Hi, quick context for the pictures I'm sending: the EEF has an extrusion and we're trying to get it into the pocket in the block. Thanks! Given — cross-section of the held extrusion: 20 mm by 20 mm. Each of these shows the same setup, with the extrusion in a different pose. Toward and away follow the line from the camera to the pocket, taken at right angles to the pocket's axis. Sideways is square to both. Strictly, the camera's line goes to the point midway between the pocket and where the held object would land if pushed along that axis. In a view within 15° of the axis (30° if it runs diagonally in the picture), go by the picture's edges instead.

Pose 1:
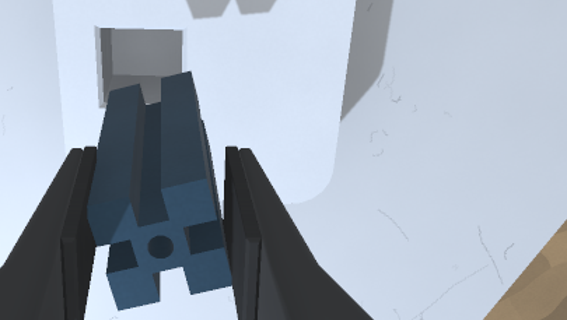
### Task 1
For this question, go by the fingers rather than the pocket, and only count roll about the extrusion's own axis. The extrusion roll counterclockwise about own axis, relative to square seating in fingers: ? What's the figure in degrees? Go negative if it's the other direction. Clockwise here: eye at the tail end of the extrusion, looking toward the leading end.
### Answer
14

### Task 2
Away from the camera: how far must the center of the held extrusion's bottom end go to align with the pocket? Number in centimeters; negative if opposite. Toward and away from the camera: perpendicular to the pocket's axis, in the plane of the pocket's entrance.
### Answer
-0.1

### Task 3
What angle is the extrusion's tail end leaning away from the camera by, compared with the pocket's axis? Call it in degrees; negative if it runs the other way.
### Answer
-10

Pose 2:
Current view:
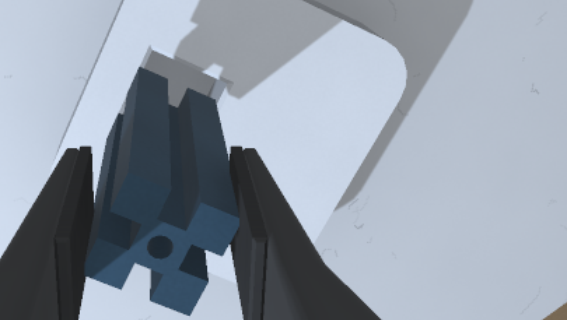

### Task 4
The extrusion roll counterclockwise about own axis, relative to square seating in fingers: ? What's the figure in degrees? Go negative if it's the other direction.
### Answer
-24

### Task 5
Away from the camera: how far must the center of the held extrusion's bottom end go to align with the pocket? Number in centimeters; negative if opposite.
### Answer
0.2

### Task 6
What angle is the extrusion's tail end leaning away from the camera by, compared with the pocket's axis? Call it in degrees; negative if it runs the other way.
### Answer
1

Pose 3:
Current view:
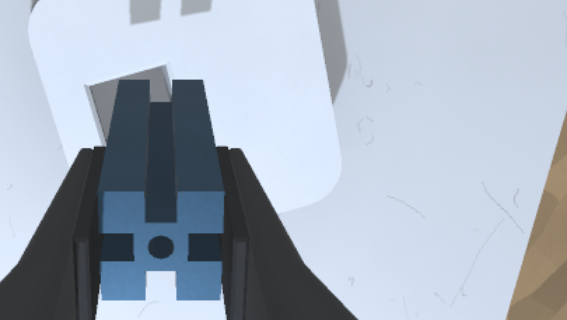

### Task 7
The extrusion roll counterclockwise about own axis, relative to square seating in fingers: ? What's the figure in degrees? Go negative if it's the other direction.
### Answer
0

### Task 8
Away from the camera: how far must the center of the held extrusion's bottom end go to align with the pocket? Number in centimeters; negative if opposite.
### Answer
0.4

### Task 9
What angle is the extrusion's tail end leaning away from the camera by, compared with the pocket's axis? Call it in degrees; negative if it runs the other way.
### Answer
0

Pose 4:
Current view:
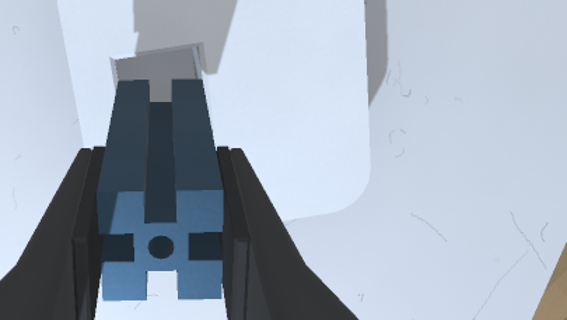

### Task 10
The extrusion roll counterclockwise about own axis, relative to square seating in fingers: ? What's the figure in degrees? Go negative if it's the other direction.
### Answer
1

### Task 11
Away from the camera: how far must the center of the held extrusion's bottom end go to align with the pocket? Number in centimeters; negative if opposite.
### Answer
-0.2

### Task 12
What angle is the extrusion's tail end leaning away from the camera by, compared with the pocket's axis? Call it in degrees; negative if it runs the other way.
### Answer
0

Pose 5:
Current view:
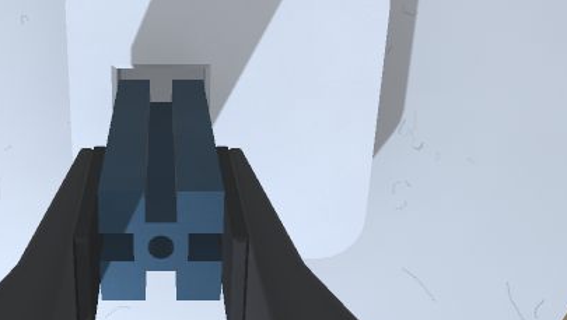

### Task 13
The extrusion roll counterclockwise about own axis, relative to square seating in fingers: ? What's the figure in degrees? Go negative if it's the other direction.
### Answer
0

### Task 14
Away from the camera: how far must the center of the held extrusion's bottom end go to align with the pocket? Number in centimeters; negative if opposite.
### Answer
0.0

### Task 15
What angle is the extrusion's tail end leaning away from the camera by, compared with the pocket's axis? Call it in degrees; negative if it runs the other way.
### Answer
0

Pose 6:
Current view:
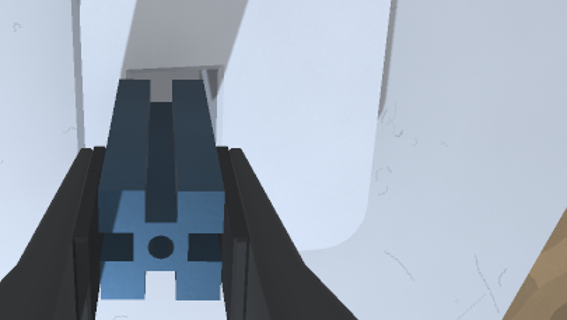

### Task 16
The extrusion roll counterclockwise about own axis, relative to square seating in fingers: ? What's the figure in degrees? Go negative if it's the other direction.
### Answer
0

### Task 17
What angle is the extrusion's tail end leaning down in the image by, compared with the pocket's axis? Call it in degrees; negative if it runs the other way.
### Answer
0

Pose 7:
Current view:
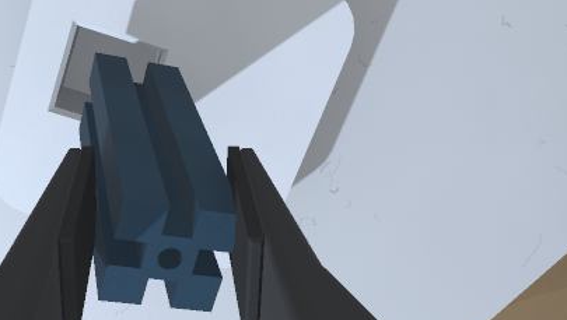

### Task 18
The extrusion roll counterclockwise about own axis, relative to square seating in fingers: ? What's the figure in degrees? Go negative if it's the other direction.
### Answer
-14

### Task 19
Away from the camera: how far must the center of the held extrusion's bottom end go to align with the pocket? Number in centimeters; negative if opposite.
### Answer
-0.1

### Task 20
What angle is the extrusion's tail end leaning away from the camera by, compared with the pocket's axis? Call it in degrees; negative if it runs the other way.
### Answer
5

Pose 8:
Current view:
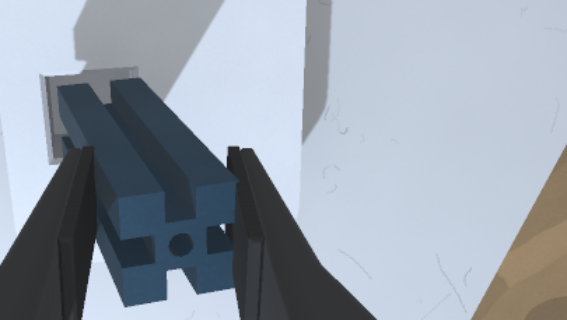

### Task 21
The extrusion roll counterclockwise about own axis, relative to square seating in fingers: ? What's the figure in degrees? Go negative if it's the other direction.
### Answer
2

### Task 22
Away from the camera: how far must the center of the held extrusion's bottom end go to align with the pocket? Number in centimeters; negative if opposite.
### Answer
0.1
